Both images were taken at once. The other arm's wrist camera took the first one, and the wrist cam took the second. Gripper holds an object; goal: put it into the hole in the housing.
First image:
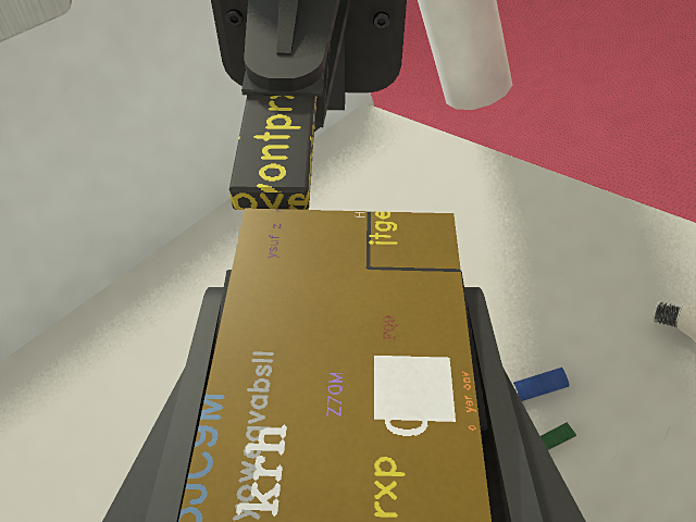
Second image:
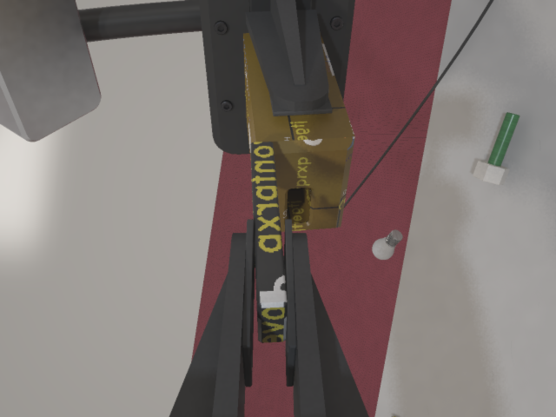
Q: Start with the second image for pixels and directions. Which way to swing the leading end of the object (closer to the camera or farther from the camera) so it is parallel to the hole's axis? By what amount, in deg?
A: 2 degrees closer
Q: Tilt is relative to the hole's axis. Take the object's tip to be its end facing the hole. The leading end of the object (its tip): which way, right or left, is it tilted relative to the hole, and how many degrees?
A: Right, 2°
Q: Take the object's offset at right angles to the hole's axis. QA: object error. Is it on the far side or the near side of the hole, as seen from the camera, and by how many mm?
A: Near side, 22 mm
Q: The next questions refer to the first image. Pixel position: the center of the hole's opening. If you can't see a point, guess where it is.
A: (378, 250)
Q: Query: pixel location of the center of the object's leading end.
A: (269, 201)
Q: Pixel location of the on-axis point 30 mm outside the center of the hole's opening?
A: (378, 155)
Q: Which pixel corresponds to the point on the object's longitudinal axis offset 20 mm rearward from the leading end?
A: (278, 133)
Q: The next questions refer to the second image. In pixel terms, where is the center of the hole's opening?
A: (299, 208)
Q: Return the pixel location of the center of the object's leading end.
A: (261, 161)
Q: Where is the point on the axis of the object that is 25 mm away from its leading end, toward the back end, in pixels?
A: (266, 229)
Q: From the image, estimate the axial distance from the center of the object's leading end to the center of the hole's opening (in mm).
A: 1
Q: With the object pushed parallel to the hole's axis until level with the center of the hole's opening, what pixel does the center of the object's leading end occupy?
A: (261, 159)
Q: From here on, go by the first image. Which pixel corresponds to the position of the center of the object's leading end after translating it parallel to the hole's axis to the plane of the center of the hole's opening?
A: (268, 205)
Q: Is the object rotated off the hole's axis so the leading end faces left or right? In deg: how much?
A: 1 degree right
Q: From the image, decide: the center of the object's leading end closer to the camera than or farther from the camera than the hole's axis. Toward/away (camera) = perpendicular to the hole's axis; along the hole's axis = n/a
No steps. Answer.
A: closer
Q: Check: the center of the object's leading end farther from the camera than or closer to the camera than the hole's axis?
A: closer
